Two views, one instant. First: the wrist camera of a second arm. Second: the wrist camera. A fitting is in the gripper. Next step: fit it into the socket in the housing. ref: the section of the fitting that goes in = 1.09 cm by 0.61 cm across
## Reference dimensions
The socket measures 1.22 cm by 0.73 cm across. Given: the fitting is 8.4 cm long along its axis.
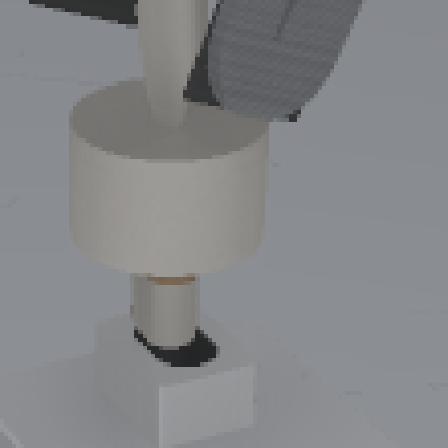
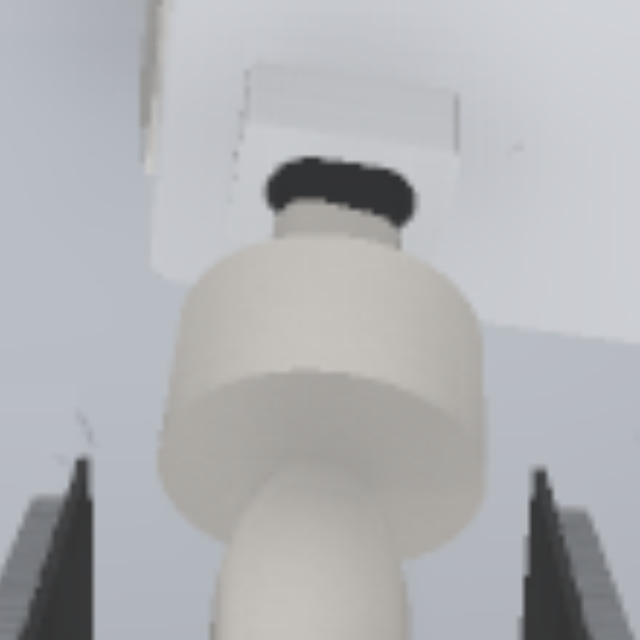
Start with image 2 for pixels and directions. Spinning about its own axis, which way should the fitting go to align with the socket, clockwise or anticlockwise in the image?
It should go anticlockwise.

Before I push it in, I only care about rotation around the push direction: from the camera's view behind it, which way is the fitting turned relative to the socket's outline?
Clockwise

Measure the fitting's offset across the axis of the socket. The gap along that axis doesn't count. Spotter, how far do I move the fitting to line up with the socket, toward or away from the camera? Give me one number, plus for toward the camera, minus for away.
+1.8 mm

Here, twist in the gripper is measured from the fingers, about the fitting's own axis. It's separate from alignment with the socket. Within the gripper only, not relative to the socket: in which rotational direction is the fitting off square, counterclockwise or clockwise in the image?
Clockwise

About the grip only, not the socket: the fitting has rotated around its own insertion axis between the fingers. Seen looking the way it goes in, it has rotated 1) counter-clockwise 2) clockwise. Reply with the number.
2

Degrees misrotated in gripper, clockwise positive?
+15°
